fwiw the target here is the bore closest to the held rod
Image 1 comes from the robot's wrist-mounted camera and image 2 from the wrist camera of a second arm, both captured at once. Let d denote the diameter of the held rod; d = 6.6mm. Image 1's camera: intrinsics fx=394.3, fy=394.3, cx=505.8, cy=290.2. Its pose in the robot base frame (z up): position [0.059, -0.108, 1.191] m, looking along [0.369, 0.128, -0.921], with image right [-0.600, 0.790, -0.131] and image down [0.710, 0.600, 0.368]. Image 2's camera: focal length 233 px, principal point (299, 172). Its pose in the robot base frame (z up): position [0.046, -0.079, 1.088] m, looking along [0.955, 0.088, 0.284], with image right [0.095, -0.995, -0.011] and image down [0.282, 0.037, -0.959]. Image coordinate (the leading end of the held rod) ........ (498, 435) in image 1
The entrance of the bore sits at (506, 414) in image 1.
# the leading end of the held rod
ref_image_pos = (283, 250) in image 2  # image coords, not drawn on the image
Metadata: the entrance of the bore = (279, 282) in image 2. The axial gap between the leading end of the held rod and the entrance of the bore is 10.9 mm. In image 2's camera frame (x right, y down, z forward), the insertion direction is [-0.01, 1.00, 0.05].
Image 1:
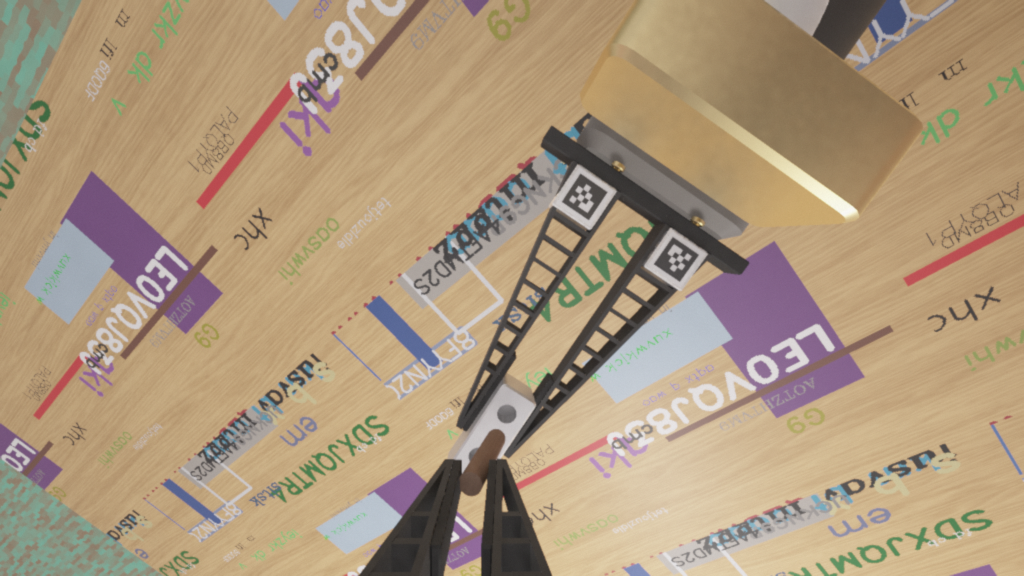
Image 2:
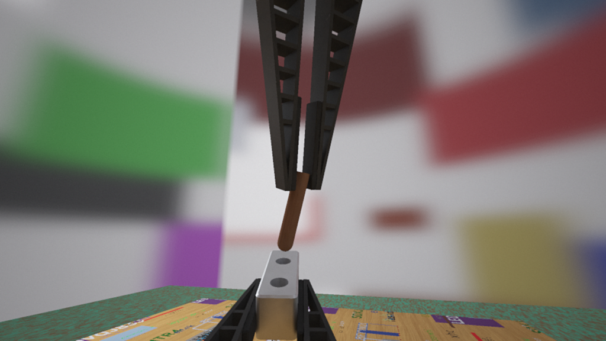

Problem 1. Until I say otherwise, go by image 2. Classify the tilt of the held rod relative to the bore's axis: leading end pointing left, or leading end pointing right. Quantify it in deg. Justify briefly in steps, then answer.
Leading end at (283, 250)
30 mm back along its center line: (300, 179)
If it were straight, that would be at (284, 177)
The difference has a component of 16.6 px right
At about 2.44 px/mm, that's 16.6 / 2.44 = 6.8 mm
Its tail end leans asin(6.8 / 30) = 13° that way, so its leading end points left
So: Left, 13°

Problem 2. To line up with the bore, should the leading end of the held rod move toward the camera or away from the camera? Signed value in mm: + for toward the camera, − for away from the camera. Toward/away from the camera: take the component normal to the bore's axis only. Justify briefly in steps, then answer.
Image 2: leading end at (283, 250), bore at (279, 282)
Image 1: leading end at (498, 435), bore at (506, 414)
Let g be the gap along the axis, d the offset away from image 2's camera, and s the offset to the right in image 2
s ≈ 1.5 mm
In image 2 it looks 11.6 mm out along the axis: 0.88 g + 0.47 d = 11.6
In image 1 it looks 6.7 mm out along the axis: 0.38 g + 0.78 d - 0.5 s = 6.7
Solving: g = 10.9 mm, d = 4.2 mm
So: 4.2

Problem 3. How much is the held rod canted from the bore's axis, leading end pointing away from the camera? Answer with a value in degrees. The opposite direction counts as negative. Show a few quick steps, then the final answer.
If it were straight, the held rod would be seen about 69° from end-on
It's seen about 73° from end-on
Its tail end leans 73 - 69 = 4° away from the camera, so its leading end points toward the camera
So: -4

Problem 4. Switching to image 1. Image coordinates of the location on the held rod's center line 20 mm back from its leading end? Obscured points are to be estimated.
(483, 461)

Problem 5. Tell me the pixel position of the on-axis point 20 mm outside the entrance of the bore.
(508, 438)

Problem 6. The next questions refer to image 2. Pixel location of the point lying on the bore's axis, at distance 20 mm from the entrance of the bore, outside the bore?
(279, 232)

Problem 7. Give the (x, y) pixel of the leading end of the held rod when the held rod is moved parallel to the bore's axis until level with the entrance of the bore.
(283, 276)

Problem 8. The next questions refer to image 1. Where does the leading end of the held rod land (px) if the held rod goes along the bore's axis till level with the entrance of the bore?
(497, 422)
